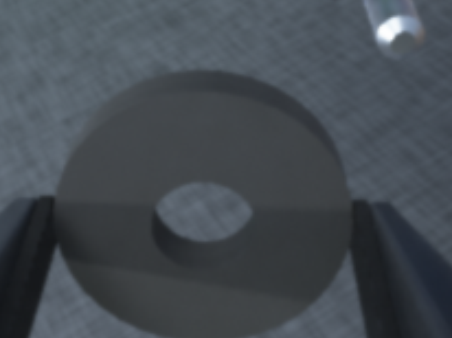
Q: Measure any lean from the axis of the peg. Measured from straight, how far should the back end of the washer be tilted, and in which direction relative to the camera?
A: 4°, away from the camera
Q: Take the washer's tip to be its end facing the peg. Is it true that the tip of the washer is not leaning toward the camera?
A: Yes
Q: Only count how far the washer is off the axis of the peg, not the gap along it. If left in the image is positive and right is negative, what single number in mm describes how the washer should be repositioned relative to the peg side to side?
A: -28.7 mm
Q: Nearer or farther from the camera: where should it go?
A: nearer
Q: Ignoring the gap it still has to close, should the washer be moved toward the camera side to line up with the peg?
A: Yes
